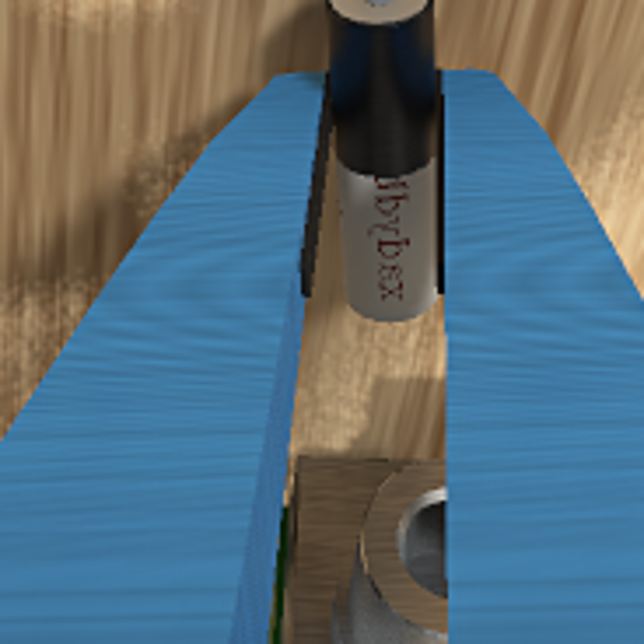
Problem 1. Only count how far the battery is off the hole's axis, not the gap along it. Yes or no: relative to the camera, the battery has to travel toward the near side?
Yes
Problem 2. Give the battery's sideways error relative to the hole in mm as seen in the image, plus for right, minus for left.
-18 mm
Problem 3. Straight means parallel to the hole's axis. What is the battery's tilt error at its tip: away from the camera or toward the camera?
The tip is off by 4° toward the camera.
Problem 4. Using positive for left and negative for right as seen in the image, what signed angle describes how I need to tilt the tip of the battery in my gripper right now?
11°
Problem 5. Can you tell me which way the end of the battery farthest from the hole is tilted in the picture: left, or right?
Left
